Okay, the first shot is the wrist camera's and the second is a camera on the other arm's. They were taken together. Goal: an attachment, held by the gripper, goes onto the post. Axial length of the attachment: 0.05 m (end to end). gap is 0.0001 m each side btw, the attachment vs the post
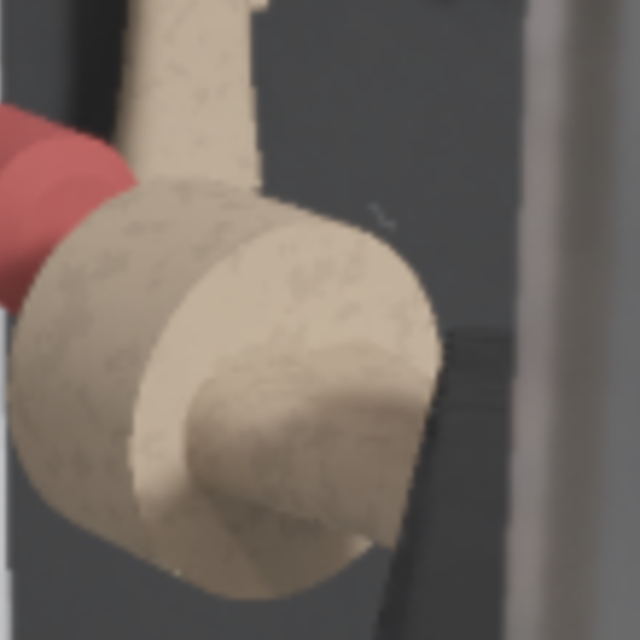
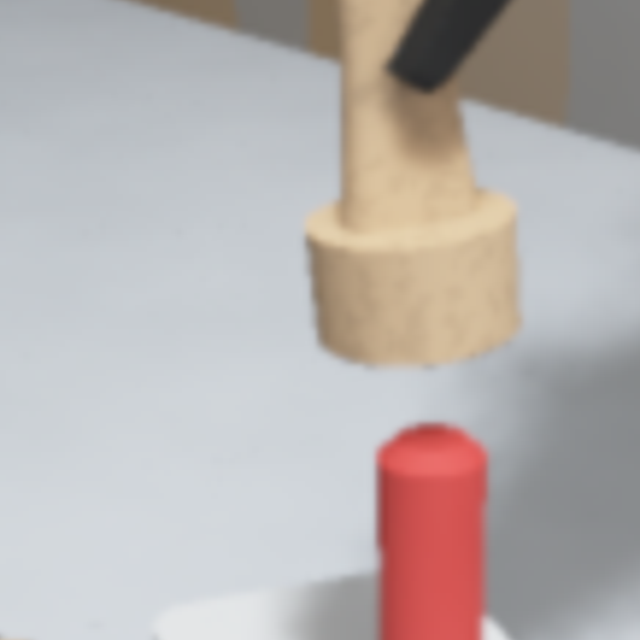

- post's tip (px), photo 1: (77, 237)
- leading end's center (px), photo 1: (159, 357)
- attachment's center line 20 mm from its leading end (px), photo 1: (374, 450)
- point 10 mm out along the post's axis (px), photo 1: (162, 275)
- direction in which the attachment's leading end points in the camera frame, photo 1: [-0.58, -0.29, 0.76]
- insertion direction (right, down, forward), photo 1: [-0.52, -0.29, 0.80]
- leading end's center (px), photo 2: (418, 330)
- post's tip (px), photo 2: (431, 437)
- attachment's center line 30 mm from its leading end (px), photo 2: (395, 43)
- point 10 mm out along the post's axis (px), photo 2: (431, 349)
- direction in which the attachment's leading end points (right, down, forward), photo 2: [0.09, 0.87, 0.49]
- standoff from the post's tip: 10.4 mm
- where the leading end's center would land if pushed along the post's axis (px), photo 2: (419, 420)
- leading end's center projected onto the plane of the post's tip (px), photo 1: (71, 314)

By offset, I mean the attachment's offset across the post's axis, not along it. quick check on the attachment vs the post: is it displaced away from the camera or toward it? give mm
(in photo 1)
away from the camera, 2.0 mm

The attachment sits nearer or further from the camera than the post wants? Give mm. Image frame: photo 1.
Further, 2.0 mm.

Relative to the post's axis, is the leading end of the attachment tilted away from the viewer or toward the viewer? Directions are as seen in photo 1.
toward

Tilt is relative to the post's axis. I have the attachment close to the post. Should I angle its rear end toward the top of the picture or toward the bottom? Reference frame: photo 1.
Bottom

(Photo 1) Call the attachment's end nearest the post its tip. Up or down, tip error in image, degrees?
Down 2°

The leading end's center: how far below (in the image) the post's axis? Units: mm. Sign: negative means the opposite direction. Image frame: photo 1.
4.4

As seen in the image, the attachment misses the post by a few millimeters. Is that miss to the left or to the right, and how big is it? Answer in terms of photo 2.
To the left, 1.3 mm

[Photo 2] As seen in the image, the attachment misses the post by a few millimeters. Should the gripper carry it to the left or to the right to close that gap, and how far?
To the right, 1.3 mm
